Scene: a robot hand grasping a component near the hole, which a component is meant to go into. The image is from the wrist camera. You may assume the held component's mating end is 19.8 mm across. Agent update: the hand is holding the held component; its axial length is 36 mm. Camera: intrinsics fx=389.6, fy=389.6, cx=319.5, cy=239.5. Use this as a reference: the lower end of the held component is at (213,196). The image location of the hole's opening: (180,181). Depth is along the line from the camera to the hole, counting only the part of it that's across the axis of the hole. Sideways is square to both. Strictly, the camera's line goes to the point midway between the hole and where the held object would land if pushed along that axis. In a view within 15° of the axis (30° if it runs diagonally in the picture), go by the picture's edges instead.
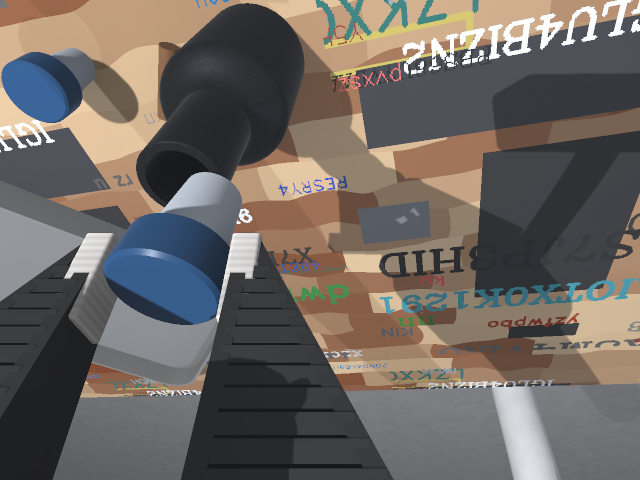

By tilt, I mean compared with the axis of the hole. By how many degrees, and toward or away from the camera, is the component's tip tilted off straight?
4 degrees, toward the camera.

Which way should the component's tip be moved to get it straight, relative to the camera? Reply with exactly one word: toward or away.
away

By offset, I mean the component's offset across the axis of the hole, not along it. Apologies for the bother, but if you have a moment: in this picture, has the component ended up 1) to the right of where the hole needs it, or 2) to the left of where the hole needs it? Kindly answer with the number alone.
1

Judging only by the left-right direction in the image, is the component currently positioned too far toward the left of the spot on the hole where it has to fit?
No

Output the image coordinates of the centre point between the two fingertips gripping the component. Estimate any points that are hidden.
(180,247)

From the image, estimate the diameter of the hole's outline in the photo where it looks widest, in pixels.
75

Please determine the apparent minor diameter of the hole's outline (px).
53

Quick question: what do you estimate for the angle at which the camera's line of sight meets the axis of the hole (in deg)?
41

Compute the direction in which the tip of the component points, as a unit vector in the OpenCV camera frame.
[0.14, -0.70, 0.70]

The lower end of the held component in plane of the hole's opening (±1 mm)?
Yes

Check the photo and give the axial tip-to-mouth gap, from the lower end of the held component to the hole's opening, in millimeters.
0.7

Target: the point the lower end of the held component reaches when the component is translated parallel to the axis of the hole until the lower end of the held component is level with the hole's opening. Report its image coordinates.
(214,194)

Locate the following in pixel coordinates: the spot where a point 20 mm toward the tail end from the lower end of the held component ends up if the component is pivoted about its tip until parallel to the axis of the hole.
(191,242)

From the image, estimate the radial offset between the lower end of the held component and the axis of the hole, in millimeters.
10.1
